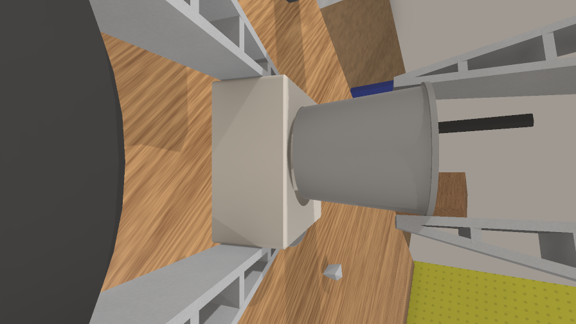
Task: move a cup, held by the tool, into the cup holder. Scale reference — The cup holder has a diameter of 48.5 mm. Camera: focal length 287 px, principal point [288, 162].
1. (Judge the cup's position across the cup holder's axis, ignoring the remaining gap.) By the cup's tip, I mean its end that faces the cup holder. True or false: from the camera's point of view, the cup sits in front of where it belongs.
True
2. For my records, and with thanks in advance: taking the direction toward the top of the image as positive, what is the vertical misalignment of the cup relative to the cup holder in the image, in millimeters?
+1.6 mm
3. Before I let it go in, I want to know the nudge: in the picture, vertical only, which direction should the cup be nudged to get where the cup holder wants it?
Down
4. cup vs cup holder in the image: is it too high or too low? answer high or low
high
